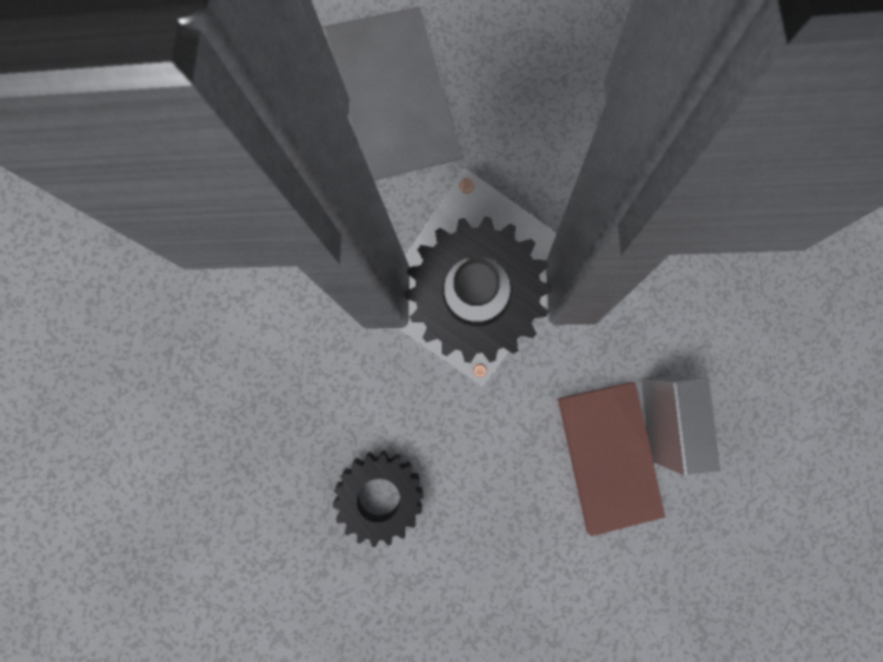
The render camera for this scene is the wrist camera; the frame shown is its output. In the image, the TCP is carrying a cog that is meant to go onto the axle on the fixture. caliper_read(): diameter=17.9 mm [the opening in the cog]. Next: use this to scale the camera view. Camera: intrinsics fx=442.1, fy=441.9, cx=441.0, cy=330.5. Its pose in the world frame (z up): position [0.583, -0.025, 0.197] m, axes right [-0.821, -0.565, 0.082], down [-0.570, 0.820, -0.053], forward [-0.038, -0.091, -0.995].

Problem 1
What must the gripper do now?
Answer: It's lined up and straight, so push it straight on.
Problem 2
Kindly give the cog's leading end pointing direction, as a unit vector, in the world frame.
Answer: [0.01, -0.27, -0.96]
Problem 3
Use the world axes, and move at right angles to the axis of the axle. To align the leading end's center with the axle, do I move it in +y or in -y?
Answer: -y
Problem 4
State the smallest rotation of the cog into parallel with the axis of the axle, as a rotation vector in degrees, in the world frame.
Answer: [0, 1, 0]
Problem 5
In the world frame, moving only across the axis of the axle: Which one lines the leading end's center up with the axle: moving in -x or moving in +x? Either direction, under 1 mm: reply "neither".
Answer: neither
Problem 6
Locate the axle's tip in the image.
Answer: (476, 283)
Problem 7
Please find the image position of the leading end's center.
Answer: (477, 288)
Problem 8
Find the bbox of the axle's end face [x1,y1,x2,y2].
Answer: [457, 263, 496, 302]
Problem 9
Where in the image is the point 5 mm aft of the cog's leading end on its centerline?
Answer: (477, 290)
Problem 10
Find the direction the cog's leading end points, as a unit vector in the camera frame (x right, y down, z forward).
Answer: [0.07, -0.18, 0.98]
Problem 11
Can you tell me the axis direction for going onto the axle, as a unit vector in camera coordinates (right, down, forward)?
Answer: [0.08, -0.18, 0.98]
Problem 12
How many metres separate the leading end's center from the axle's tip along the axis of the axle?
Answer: Hard to tell when looking along the axis: about 0.004 to 0.018 m. A side view would help.
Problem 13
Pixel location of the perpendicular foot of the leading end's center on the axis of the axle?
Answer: (476, 285)
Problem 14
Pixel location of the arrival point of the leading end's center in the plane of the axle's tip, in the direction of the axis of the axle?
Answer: (476, 286)
